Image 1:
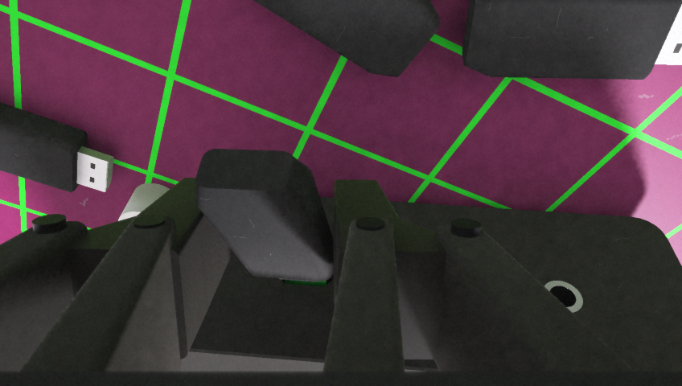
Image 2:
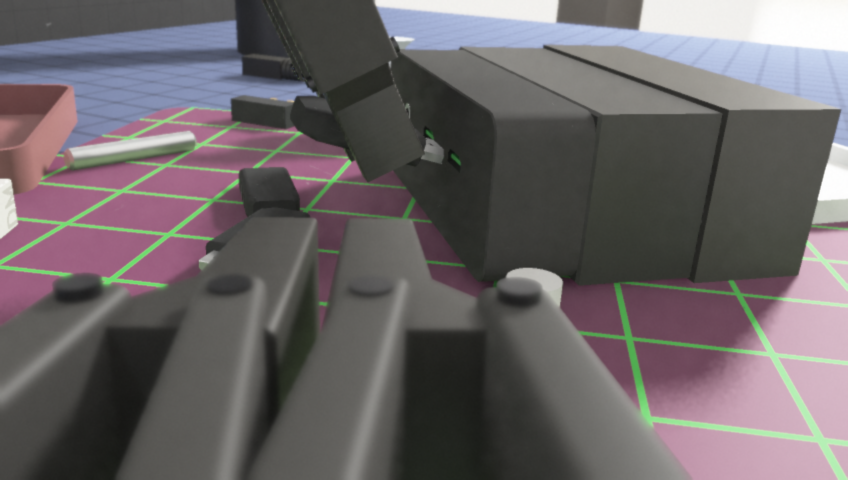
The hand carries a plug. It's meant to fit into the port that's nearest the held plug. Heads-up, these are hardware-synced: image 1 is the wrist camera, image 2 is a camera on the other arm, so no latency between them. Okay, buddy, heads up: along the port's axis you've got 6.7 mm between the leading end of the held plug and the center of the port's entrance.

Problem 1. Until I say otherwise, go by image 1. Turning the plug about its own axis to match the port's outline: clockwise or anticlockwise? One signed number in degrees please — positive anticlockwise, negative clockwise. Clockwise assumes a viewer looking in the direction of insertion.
3
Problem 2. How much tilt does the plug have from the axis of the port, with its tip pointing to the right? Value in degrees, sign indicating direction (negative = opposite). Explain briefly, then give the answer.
Tip at [299, 272]
30 mm back along its center line: [271, 220]
If it were straight, that would be at [292, 186]
The difference has a component of 22.8 px to the left
At about 4.86 px/mm, that's 22.8 / 4.86 = 4.7 mm
Its tail end leans asin(4.7 / 30) = 9° that way, so its tip points to the right
Final answer: 9
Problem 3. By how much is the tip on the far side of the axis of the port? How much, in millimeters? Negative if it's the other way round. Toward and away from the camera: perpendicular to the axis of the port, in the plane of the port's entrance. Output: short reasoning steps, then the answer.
Image 1: tip at [299, 272], port at [305, 277]
Image 2: tip at [436, 150], port at [454, 159]
Let g be the gap along the axis, d the offset away from image 1's camera, and s the offset to the right in image 1
s ≈ -1.4 mm
In image 1 it looks 1.3 mm out along the axis: 0.59 g + 0.8 d + 0.01 s = 1.3
In image 2 it looks 5.9 mm out along the axis: 0.95 g + 0.02 d + 0.3 s = 5.9
Solving: g = 6.7 mm, d = -3.3 mm
Final answer: -3.3
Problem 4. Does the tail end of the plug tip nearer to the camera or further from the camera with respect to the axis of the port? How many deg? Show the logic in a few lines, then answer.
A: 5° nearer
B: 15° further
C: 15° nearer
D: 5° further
Tip at [299, 272]
30 mm back along its center line: [271, 220]
If it were straight, that would be at [292, 186]
The difference has a component of 27.0 px nearer to the camera
At about 3.4 px/mm, that's 27.0 / 3.4 = 7.9 mm
Its tail end leans asin(7.9 / 30) = 15° that way, so its tip points further from the camera
Final answer: C
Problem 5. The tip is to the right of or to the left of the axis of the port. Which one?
Left
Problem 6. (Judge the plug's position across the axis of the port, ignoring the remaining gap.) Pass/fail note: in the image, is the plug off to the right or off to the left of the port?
Off to the left
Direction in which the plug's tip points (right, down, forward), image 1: [0.12, 0.49, 0.86]
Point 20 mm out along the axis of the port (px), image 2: [397, 161]
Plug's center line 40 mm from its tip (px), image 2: [325, 120]
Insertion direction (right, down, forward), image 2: [0.97, -0.05, 0.26]
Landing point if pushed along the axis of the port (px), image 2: [455, 150]
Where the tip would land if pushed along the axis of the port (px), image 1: [300, 287]
